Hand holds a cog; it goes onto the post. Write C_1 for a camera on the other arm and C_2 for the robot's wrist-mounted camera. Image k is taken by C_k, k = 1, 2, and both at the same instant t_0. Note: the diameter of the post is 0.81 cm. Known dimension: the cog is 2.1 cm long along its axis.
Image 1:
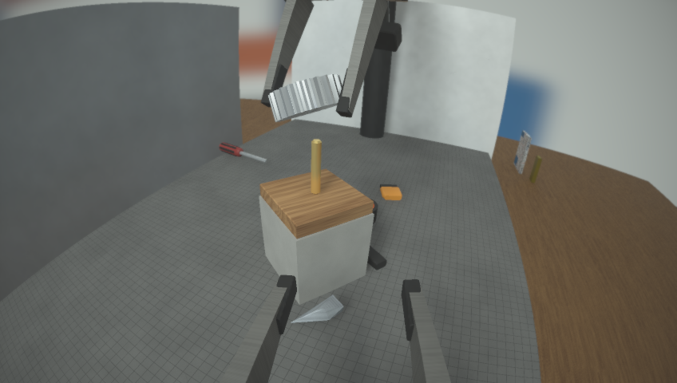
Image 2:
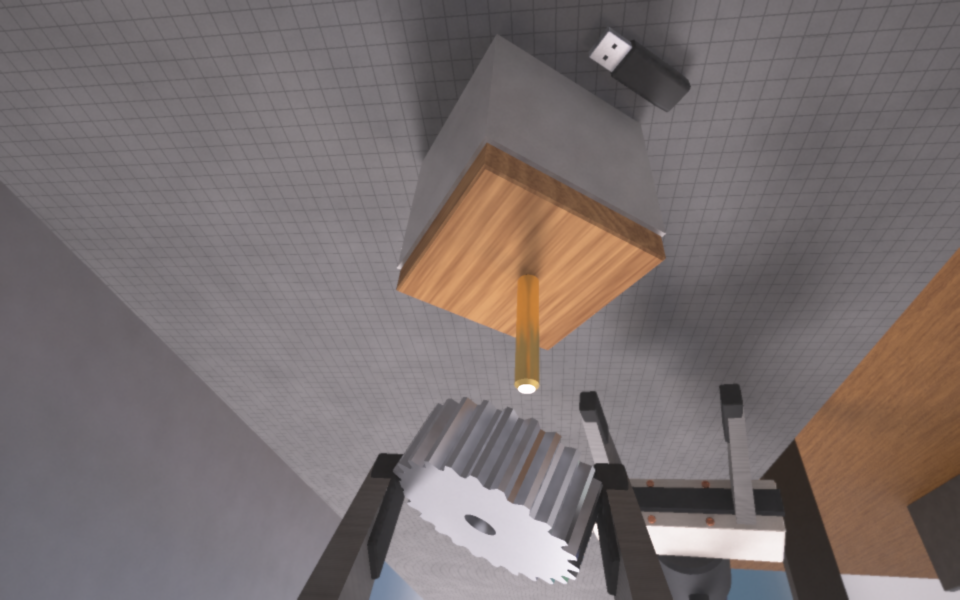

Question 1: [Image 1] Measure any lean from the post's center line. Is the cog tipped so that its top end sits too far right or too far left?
left

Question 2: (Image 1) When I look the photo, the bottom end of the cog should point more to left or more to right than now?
left

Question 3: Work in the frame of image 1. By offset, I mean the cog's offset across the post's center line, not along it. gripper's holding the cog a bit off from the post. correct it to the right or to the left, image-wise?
to the right

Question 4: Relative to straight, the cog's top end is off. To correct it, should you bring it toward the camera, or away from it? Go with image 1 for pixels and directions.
toward
